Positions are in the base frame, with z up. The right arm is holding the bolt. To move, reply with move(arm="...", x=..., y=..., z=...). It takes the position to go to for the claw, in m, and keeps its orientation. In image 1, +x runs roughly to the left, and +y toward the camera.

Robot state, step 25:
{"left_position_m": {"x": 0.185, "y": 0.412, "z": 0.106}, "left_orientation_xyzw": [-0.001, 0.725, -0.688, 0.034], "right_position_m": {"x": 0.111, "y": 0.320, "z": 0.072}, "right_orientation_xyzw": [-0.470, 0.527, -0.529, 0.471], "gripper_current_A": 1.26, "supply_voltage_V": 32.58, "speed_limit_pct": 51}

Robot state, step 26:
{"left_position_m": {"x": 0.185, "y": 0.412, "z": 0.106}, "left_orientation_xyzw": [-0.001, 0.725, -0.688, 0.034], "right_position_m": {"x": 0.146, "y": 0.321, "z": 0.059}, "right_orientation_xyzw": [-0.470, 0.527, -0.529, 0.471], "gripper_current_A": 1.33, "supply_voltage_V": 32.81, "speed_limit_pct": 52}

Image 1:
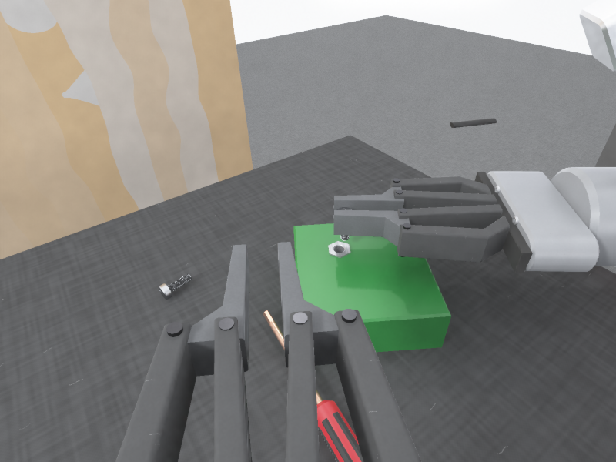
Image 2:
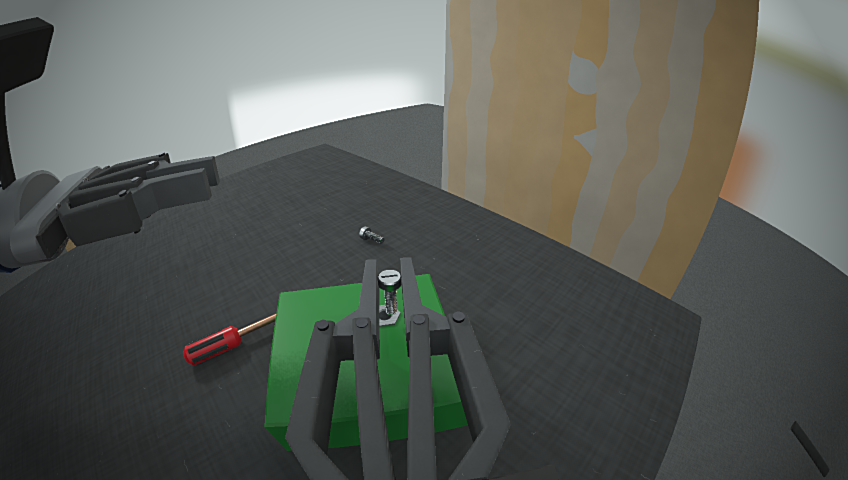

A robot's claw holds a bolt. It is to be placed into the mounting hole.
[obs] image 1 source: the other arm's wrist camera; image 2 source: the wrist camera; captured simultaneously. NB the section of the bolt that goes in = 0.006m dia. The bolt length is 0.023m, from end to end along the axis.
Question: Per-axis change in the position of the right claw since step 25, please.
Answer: {"x": 0.035, "y": 0.001, "z": -0.013}

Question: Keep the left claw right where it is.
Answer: move(arm="left", x=0.185, y=0.412, z=0.106)

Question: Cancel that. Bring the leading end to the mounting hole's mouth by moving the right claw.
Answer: move(arm="right", x=0.150, y=0.324, z=0.053)
